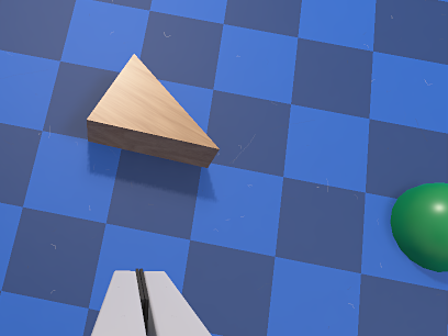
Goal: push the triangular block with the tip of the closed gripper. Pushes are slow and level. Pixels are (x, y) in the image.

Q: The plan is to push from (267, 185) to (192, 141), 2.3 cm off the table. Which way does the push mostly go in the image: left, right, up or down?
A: left

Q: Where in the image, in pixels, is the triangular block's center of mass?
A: (143, 118)

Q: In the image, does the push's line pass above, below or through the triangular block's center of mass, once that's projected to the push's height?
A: Through it

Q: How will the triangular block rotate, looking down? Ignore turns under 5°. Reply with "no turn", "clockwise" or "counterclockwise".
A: no turn
